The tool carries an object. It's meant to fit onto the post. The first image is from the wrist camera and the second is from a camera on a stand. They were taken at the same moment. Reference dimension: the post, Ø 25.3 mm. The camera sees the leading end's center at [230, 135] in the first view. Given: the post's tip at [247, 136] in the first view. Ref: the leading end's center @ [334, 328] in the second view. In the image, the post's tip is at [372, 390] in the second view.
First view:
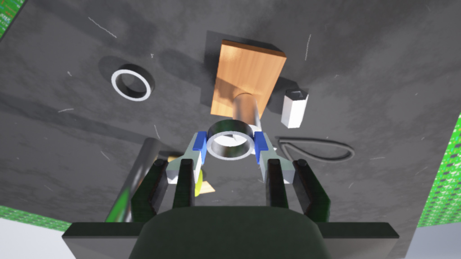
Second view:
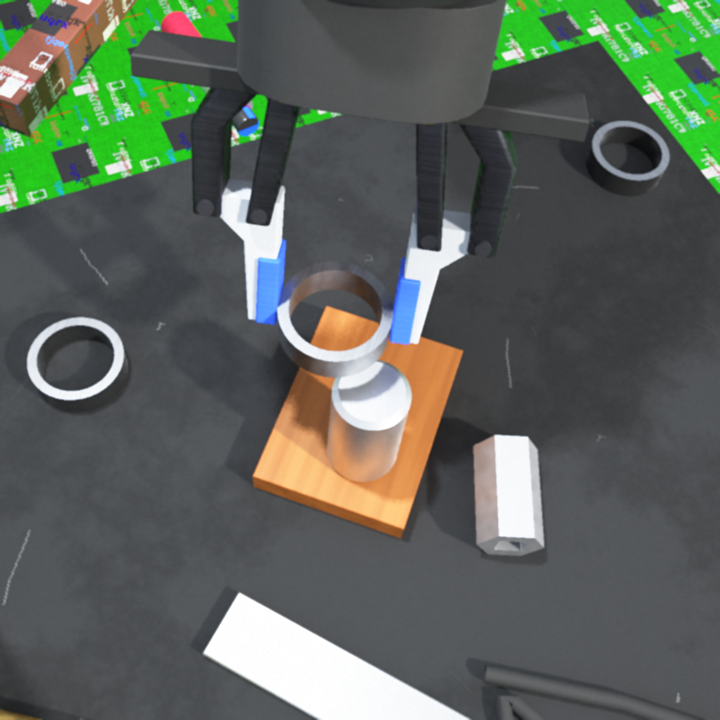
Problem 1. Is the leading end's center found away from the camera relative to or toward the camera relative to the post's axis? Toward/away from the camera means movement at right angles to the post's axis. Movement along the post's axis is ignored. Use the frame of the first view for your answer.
toward

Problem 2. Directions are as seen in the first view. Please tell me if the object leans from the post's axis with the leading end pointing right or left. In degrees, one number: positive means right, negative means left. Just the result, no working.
0

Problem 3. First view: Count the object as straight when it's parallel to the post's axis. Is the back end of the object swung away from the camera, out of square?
Yes

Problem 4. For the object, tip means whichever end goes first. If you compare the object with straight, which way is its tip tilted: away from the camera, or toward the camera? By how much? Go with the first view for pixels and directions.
Toward the camera, 2 degrees
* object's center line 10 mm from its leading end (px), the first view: [230, 145]
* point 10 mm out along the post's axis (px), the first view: [248, 145]
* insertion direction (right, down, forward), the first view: [0.00, -0.72, 0.69]
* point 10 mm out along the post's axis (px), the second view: [374, 376]
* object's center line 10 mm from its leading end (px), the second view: [335, 312]
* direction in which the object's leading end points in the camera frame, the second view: [-0.07, 0.46, 0.89]
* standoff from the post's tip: 10.9 mm
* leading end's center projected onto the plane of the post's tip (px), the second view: [332, 345]
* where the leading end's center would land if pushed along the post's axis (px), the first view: [230, 125]
